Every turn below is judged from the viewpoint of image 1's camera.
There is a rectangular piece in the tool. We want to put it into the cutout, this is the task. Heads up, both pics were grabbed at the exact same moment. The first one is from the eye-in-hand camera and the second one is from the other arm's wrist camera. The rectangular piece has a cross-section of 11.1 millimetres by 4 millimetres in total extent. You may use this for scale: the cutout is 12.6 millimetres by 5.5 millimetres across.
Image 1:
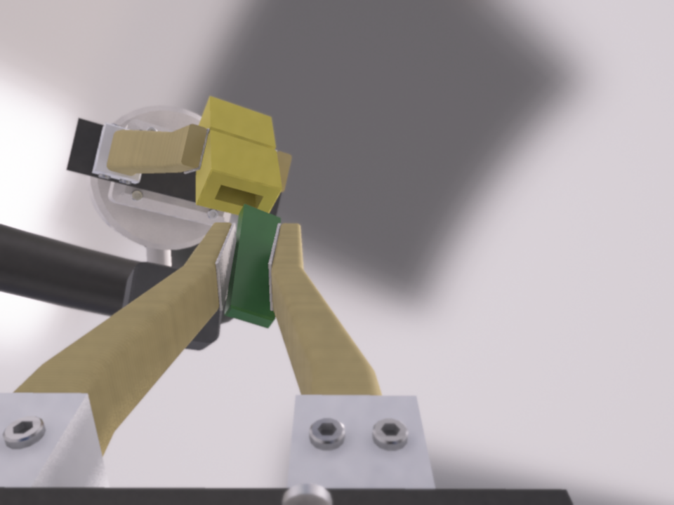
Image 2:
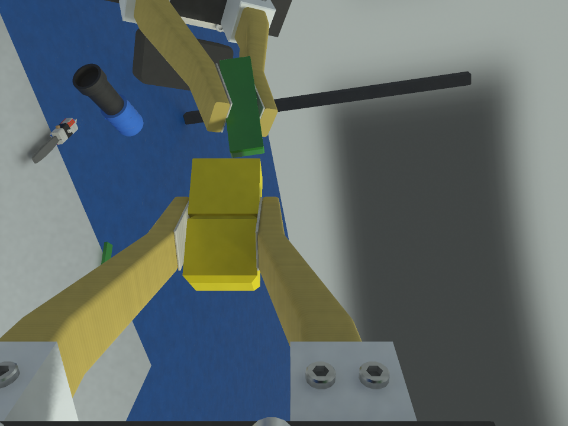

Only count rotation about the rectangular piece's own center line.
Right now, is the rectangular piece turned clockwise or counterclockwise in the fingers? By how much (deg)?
clockwise, 28°
